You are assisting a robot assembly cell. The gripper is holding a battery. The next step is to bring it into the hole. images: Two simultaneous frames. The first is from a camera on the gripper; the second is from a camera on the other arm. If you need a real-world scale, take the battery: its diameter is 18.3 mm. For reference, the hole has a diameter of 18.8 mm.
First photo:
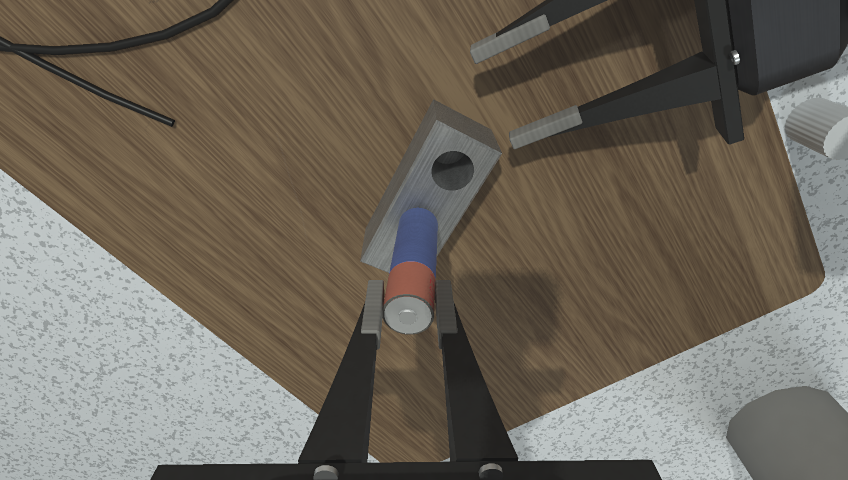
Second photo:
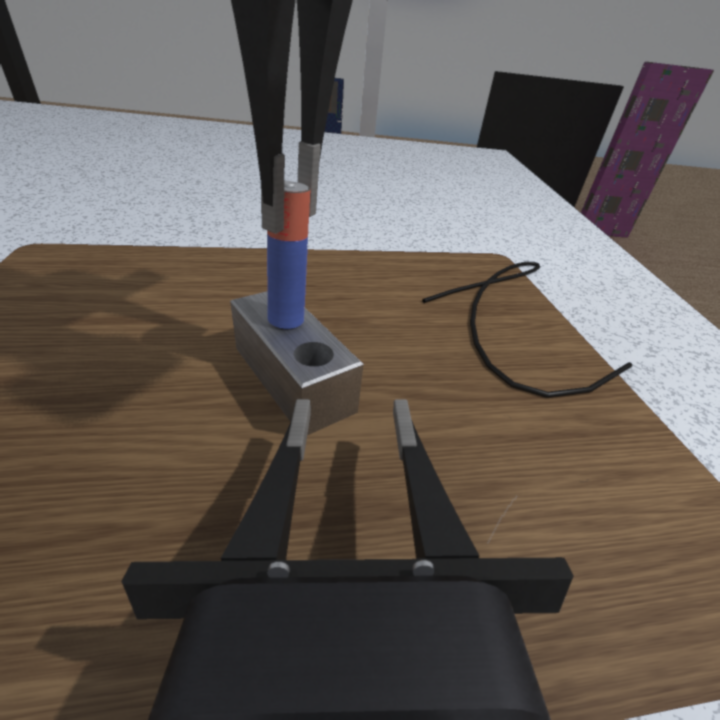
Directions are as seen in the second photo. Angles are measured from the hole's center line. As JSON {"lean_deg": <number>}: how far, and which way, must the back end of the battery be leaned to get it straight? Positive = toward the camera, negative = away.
{"lean_deg": 3}
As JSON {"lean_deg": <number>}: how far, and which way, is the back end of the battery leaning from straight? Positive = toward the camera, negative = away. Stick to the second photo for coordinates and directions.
{"lean_deg": -3}
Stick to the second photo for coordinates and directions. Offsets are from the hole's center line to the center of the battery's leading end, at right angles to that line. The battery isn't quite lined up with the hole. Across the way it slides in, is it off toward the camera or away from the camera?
away
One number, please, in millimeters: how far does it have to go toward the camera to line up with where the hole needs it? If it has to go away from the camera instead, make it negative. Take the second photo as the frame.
+27 mm
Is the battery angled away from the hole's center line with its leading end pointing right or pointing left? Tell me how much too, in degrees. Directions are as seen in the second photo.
Left, 3 degrees
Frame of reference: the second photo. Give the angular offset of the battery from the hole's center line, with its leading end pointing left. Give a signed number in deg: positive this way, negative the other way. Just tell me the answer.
3
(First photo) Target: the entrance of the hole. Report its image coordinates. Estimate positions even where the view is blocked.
[452, 171]
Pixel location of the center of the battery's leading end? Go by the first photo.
[418, 224]
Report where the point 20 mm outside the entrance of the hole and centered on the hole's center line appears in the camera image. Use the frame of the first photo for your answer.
[456, 190]
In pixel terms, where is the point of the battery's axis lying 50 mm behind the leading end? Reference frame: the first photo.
[410, 289]
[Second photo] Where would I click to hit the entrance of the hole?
[313, 353]
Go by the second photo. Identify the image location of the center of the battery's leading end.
[285, 319]
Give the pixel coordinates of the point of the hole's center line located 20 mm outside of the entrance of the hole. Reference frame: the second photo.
[314, 317]
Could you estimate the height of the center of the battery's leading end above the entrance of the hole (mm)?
1 mm
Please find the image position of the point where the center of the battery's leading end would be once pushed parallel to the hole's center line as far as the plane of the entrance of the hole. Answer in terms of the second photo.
[286, 320]
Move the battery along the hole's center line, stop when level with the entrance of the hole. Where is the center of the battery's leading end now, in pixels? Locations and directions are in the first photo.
[418, 223]
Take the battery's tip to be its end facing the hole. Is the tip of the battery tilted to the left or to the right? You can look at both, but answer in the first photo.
The tip is tilted to the right.
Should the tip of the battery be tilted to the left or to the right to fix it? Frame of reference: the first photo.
The tip should be tilted to the left.
